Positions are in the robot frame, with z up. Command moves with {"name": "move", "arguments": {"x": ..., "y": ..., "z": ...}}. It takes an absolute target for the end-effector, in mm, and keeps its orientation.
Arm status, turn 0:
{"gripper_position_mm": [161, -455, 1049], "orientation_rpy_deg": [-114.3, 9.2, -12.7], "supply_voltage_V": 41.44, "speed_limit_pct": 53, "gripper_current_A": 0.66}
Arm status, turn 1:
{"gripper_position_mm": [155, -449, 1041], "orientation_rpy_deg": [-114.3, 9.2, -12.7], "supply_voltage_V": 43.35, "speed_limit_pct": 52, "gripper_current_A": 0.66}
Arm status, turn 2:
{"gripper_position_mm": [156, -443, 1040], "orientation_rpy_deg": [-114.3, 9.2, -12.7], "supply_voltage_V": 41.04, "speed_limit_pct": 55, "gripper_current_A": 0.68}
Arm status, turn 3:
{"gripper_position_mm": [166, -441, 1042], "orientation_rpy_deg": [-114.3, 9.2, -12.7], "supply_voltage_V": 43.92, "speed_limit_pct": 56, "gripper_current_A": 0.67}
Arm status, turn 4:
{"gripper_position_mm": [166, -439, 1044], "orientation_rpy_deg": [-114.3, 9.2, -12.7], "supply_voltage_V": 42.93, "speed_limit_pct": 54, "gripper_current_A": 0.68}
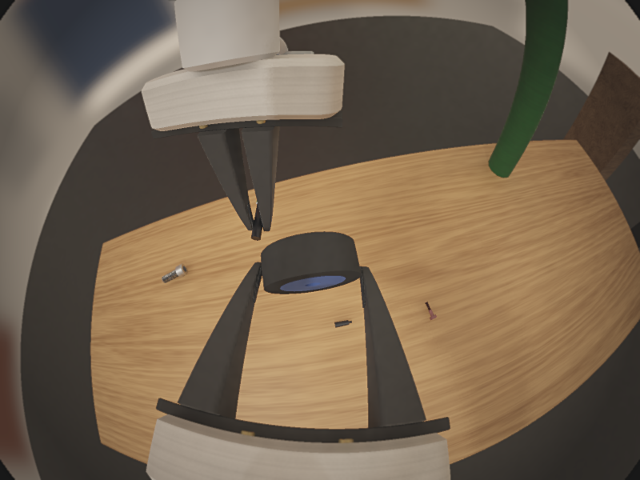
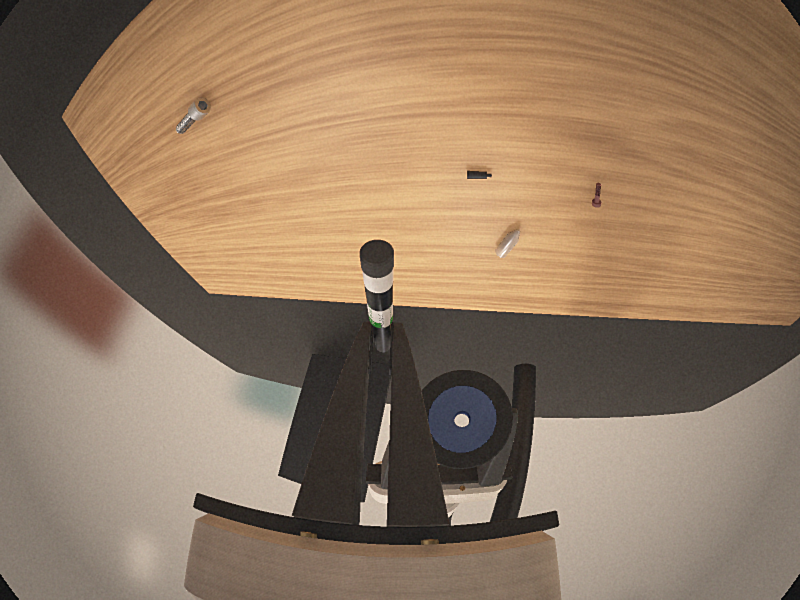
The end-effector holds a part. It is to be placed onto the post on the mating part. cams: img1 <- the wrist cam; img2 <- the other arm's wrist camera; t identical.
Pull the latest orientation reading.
[-114.3, 9.2, -12.7]

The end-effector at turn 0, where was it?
[161, -455, 1049]

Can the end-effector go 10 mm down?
{"name": "move", "arguments": {"x": 166, "y": -439, "z": 1034}}
